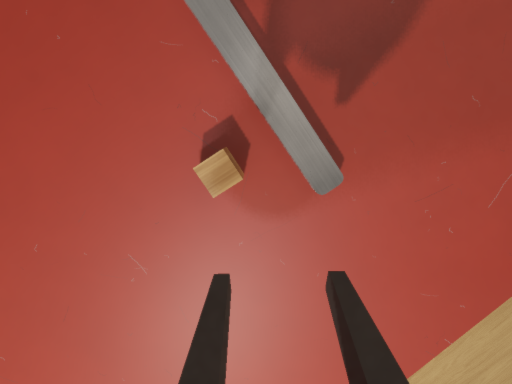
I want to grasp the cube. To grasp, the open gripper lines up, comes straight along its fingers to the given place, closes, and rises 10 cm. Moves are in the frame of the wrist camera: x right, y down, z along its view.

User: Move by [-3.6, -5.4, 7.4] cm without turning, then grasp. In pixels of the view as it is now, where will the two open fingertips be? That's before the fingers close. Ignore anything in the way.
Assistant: [190, 175] and [251, 174]

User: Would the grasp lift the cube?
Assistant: Yes.
